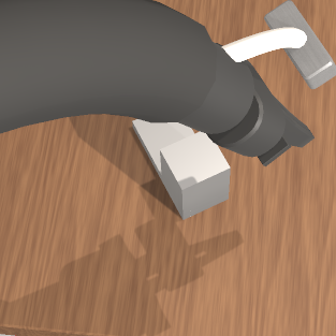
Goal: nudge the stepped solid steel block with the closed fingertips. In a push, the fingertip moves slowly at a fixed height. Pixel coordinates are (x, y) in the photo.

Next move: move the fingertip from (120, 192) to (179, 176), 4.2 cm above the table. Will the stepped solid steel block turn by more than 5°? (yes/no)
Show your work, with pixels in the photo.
In the photo, it goes mostly right.
The center of mass is at (189, 167). Projected to the push's height, it's at (189, 161).
The push's line passes below the center of mass.
Pushing right, below the center of mass, turns it counterclockwise.
Answer: yes
